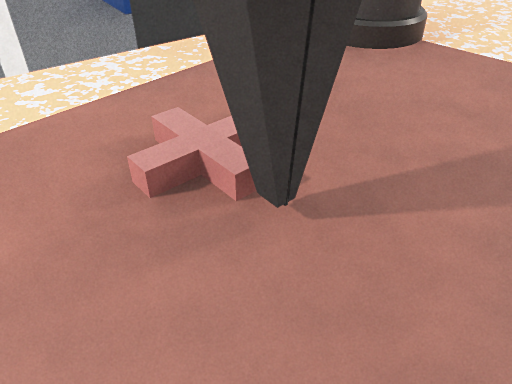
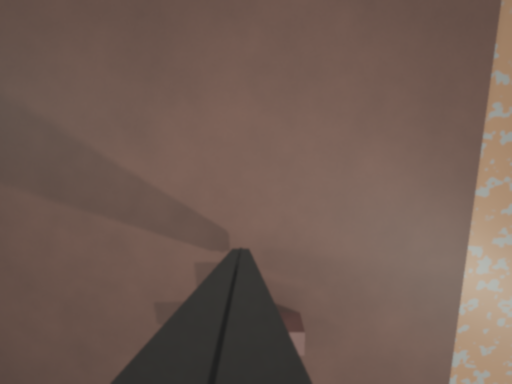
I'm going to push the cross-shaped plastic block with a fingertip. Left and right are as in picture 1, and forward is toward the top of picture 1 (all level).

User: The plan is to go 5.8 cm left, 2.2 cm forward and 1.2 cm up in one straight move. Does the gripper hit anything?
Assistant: Yes.
